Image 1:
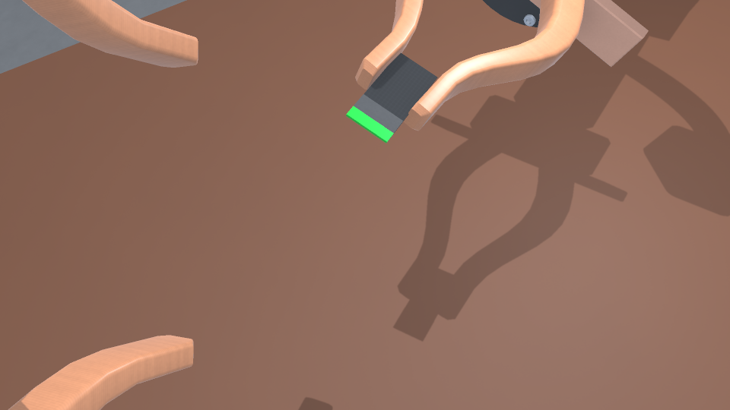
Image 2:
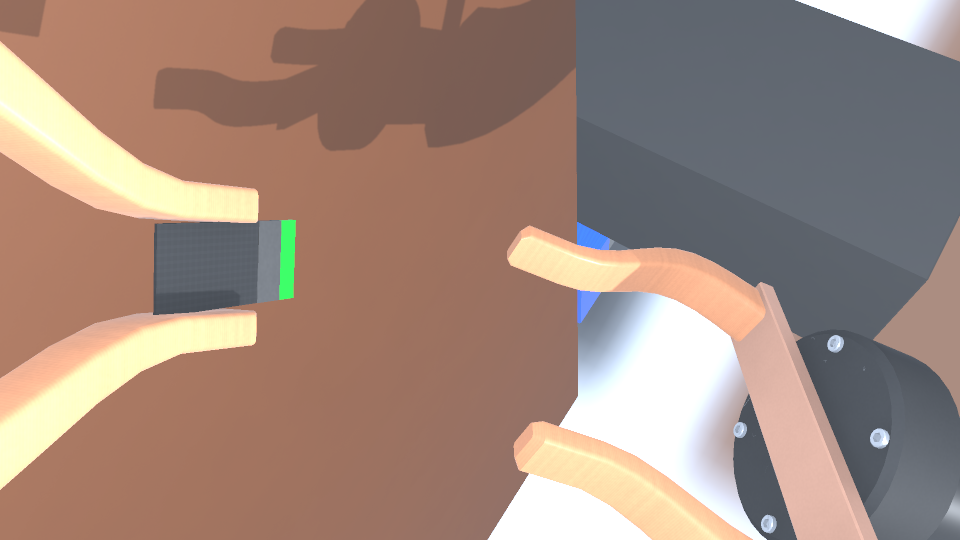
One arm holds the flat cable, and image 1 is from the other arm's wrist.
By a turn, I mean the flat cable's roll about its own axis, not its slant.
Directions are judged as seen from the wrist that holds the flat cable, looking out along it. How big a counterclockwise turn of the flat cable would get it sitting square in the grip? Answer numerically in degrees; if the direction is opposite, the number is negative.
5
